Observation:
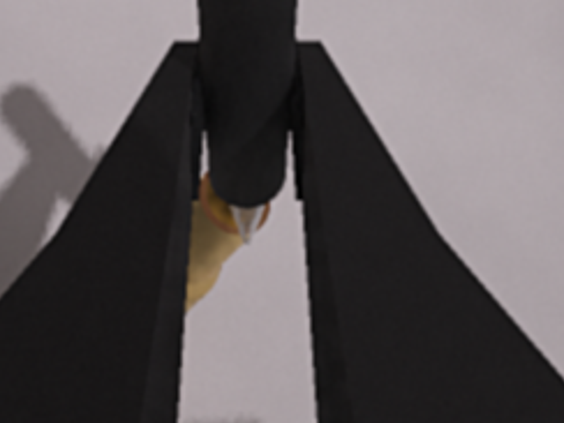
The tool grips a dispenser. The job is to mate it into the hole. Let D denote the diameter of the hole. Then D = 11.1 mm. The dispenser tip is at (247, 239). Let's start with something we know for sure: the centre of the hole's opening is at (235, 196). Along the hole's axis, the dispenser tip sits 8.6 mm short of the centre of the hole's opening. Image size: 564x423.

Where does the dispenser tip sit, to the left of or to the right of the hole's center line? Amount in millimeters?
1 mm left

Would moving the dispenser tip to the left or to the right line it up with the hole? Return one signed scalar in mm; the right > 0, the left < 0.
1

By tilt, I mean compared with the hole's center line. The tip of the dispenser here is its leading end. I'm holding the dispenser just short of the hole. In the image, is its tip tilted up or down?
Down

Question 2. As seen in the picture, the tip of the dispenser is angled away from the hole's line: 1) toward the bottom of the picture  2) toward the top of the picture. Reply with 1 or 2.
1

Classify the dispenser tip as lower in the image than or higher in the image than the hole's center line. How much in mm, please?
11 mm lower

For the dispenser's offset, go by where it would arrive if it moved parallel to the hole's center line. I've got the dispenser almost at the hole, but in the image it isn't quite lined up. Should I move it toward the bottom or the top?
top

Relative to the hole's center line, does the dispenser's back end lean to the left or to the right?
left
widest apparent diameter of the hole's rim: 64 px
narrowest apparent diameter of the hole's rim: 54 px
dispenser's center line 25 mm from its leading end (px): (247, 166)
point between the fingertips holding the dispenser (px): (247, 76)
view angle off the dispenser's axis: 23°
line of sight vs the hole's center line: 31°
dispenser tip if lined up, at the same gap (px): (253, 176)
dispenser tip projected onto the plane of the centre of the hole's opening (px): (228, 257)
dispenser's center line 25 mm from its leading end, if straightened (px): (311, 177)
